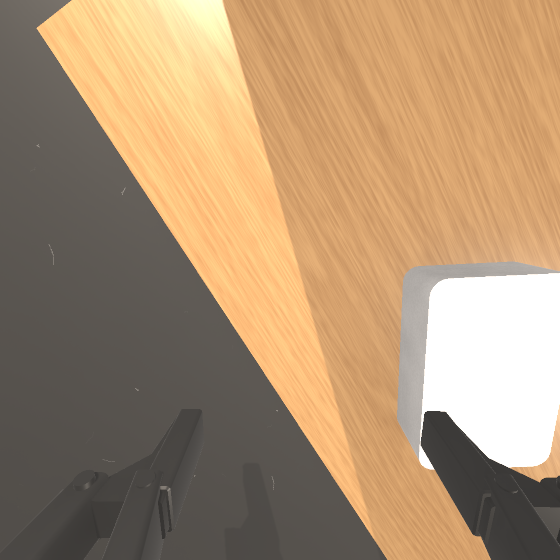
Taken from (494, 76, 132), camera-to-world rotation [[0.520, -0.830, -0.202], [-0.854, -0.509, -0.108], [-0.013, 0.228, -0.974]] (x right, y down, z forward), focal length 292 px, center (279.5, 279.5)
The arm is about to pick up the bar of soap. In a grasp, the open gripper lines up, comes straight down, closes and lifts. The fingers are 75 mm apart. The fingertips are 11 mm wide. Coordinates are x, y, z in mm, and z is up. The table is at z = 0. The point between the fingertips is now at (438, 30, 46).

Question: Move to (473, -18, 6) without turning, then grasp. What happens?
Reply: A finger hits the bar of soap on the way in.

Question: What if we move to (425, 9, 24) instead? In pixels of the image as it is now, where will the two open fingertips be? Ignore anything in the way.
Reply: (245, 432) and (419, 434)

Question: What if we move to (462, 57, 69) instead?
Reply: (124, 371) and (438, 373)

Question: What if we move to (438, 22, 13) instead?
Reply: (237, 382) and (401, 383)

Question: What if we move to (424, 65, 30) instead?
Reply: (119, 382) and (309, 384)
